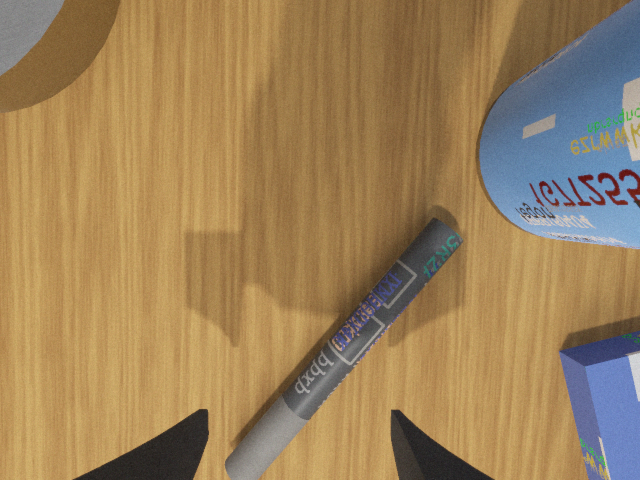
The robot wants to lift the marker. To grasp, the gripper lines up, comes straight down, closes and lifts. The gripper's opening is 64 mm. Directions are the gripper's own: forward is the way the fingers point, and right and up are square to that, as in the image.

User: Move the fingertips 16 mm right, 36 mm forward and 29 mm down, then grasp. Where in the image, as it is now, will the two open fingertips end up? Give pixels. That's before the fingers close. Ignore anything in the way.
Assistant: (269, 445) and (413, 446)

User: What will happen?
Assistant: A finger hits the marker on the way in.

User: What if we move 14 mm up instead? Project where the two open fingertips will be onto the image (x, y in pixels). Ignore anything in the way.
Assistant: (207, 382) and (390, 383)

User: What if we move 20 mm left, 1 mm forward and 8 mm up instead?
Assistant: (153, 398) and (334, 398)
